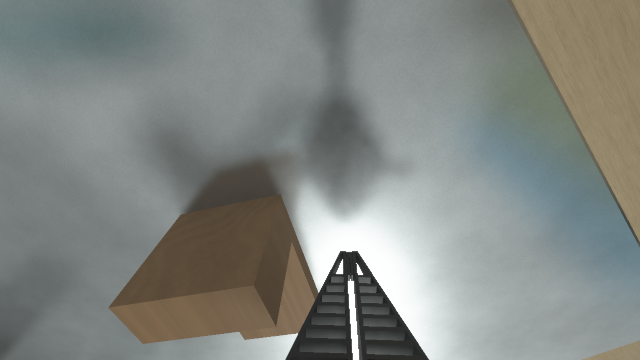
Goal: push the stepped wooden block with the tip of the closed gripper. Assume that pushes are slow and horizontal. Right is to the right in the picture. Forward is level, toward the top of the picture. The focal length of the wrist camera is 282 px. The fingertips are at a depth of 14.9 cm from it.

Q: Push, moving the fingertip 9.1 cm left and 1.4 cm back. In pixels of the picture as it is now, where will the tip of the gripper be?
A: (185, 269)

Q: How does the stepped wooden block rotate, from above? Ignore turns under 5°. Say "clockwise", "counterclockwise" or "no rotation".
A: no rotation
